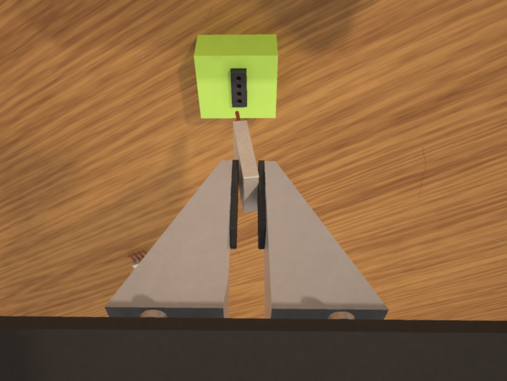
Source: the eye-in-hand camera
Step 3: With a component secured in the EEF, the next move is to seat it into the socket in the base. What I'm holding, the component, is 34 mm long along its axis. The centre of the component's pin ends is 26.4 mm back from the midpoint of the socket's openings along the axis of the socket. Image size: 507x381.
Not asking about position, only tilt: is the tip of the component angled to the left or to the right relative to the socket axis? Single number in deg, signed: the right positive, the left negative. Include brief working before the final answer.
Tip at [237, 124]
30 mm back along its center line: [248, 185]
If it were straight, that would be at [234, 187]
The difference has a component of 14.1 px to the right
At about 3.33 px/mm, that's 14.1 / 3.33 = 4.2 mm
Its back end leans asin(4.2 / 30) = 8° that way, so its tip points to the left
Final answer: -8
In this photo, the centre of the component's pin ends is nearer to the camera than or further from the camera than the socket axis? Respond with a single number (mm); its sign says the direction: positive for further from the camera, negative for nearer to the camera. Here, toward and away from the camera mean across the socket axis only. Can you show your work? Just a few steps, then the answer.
Tip at [237, 124], socket at [239, 90]
Gap along the axis ≈ 26.4 mm
Pushed straight in, it lands at [238, 82]
Its miss has a component of 7.4 px nearer to the camera
Scale that way ≈ 2.2 px/mm
Offset = 7.4 / 2.2 = 3.4 mm
Final answer: -3.4
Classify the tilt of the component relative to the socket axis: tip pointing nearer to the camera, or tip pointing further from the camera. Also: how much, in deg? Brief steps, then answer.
If it were straight, the component would be seen about 38° from end-on
It's seen about 38° from end-on
Its back end leans 38 - 38 = 0°
Final answer: 0°
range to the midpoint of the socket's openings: 17.5 cm
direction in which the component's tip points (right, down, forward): [-0.14, -0.71, 0.69]
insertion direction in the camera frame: [0.00, -0.73, 0.69]
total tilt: 8°
